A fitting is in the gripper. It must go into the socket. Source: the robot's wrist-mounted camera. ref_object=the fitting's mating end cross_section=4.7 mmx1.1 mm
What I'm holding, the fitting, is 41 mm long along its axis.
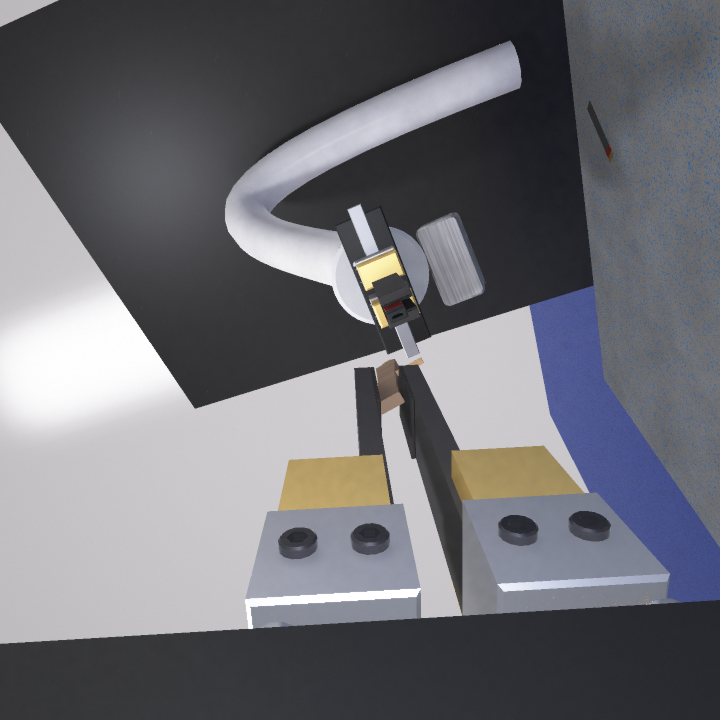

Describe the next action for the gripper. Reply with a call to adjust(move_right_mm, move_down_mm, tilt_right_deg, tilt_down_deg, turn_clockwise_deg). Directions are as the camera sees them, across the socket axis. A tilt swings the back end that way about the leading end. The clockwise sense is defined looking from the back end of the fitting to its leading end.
adjust(8.1, -6.2, 3, 0, 8)
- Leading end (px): x=386, y=363
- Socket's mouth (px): x=397, y=315
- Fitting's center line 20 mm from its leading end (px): x=388, y=380
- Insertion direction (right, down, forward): [-0.02, -0.24, 0.97]
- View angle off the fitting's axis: 14°
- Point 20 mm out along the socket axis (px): x=402, y=324

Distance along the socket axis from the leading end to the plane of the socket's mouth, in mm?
Hard to tell when looking along the axis: probably 40 to 64 mm. A side view would help.
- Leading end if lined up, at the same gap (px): x=412, y=343
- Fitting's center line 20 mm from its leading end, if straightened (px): x=391, y=380
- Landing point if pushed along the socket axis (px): x=377, y=330
